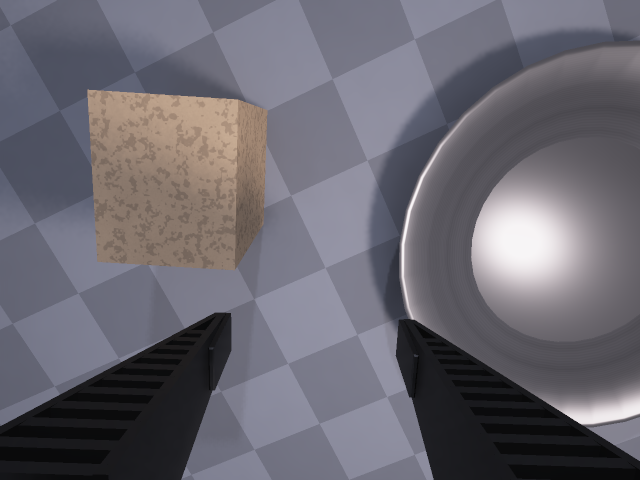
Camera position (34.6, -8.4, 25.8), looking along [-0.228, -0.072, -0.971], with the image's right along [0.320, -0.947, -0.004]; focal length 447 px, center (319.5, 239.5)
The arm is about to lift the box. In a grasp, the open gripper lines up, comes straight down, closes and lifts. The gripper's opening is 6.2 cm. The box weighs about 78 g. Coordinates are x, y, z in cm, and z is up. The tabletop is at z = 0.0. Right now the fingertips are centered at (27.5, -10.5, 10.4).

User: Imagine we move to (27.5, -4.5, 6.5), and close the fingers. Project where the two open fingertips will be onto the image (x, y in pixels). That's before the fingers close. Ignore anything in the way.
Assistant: (119, 253) and (257, 258)

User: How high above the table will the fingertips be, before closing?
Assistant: 6.5 cm

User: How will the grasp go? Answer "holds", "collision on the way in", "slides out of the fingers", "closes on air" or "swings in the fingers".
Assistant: holds
